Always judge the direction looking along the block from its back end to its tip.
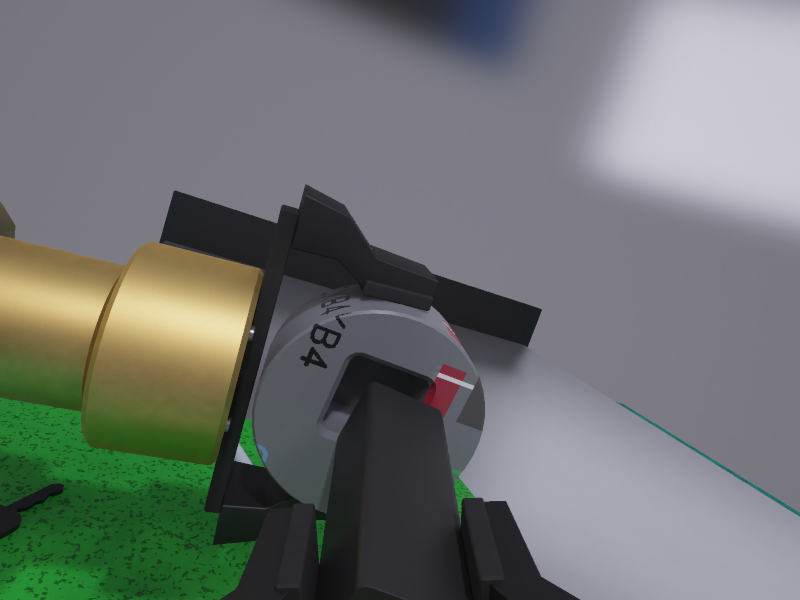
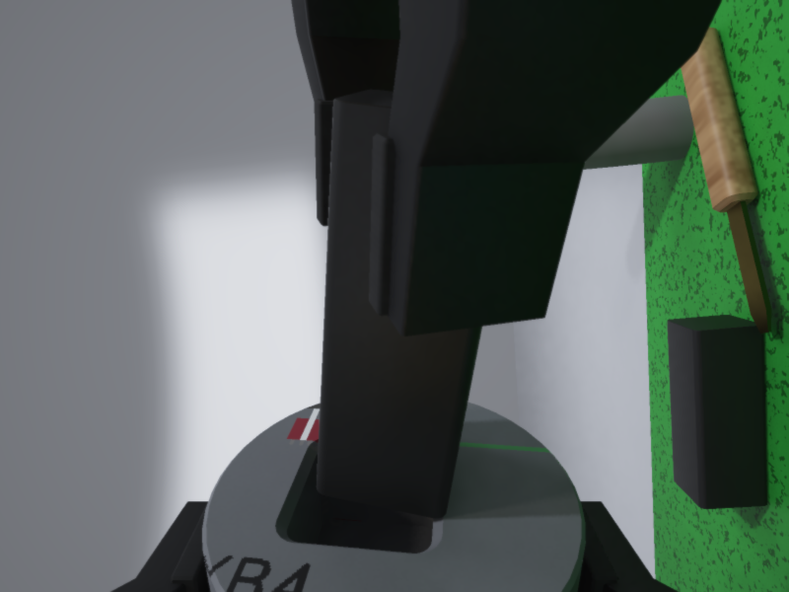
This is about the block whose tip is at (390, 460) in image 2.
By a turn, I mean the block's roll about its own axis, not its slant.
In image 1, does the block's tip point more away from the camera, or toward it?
Away

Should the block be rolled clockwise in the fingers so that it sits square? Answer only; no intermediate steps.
No

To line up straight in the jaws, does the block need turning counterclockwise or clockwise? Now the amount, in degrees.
Counterclockwise, 28°
